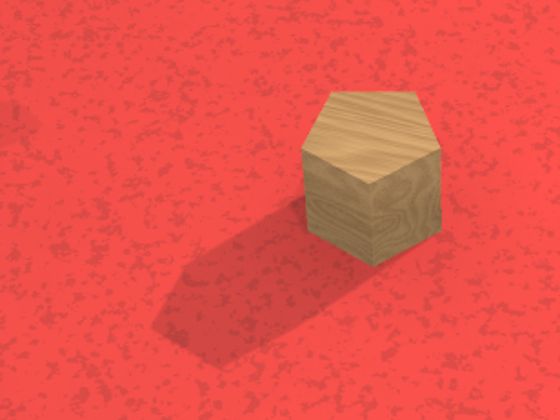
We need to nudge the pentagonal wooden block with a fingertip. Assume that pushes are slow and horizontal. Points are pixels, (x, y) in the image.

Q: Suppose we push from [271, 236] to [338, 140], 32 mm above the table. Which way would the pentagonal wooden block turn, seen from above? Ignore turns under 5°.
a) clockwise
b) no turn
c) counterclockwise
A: a
